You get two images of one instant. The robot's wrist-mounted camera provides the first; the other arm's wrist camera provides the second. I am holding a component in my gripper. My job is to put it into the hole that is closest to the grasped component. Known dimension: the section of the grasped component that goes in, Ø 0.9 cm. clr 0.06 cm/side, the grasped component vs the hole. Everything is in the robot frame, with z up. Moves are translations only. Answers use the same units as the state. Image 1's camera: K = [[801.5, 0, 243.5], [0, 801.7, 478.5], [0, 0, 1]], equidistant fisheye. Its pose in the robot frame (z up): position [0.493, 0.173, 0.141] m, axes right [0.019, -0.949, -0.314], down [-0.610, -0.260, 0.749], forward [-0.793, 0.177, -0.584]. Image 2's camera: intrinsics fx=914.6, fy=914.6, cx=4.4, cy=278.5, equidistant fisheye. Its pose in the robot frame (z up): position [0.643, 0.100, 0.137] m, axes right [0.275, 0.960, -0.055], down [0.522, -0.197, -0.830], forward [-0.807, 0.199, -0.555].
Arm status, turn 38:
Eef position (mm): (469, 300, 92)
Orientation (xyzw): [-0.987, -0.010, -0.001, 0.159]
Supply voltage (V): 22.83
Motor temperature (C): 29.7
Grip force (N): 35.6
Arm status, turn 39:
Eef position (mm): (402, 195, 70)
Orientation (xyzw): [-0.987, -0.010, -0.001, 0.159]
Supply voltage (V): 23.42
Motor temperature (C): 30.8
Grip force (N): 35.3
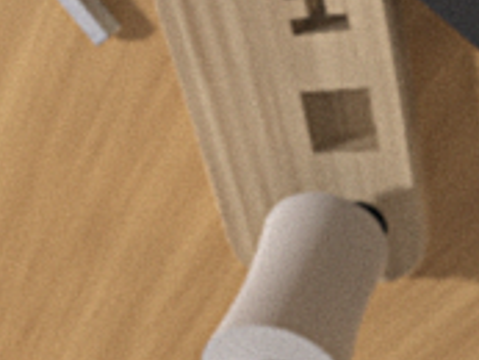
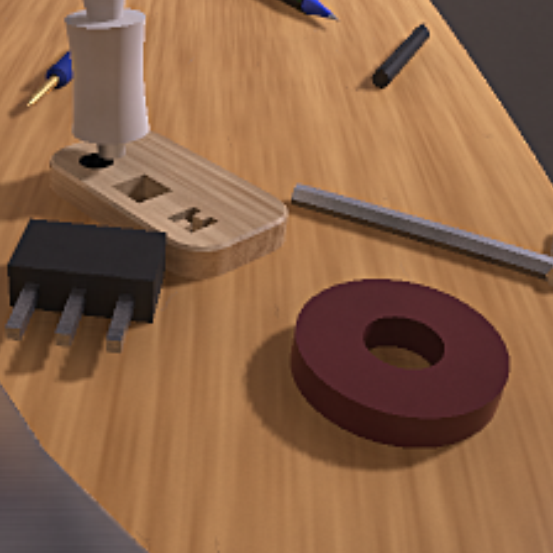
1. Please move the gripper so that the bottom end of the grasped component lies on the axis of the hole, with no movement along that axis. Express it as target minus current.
(-1, -5, 0)
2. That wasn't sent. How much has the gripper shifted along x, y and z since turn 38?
(-67, -105, -22)
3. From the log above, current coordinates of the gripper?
(402, 195, 70)
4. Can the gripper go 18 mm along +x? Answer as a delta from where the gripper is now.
(18, 0, 0)
